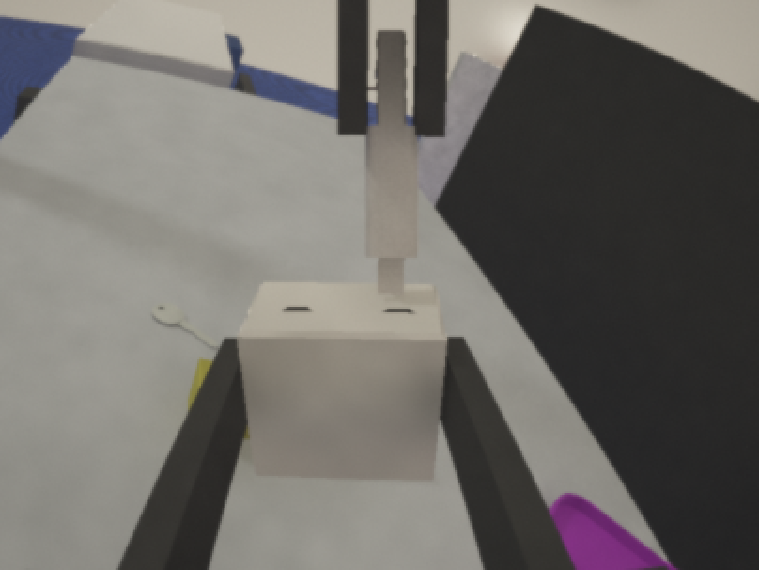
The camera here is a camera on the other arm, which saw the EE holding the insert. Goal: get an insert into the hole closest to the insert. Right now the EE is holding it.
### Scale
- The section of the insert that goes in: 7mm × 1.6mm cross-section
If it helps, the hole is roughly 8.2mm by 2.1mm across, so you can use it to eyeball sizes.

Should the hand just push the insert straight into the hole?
No. Swing the insert's rear end 18° toward the camera, pivoting on its tip. Move the insert 2.2 mm right and 6.7 mm toward the camera. Then slide it straight in.

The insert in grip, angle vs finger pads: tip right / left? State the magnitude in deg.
Right, 1°

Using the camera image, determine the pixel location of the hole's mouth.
[398, 310]

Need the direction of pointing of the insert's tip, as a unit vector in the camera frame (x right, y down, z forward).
[0.00, 0.97, 0.23]

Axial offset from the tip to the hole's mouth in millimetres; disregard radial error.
1.4 mm

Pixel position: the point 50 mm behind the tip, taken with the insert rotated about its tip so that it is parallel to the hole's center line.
[394, 107]

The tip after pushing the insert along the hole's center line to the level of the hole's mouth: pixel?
[390, 299]
